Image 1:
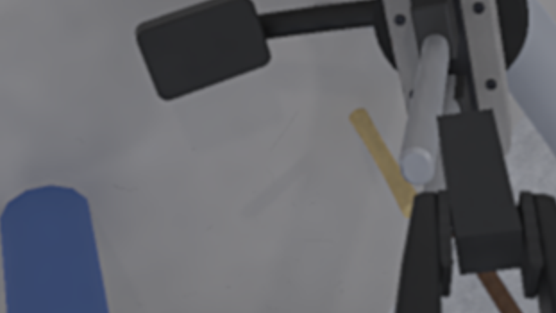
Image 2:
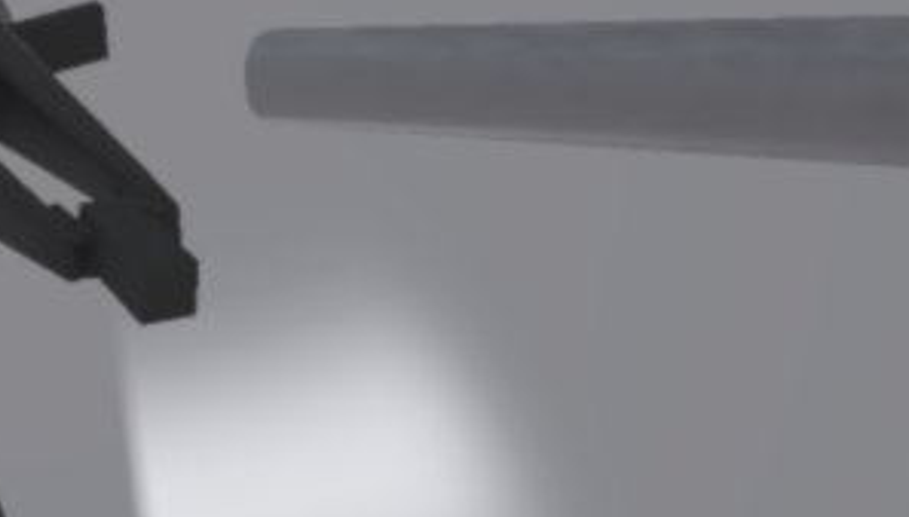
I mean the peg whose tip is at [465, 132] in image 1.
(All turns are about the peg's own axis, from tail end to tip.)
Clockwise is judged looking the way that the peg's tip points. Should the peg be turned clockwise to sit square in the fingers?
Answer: Yes
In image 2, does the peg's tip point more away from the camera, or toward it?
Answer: Toward
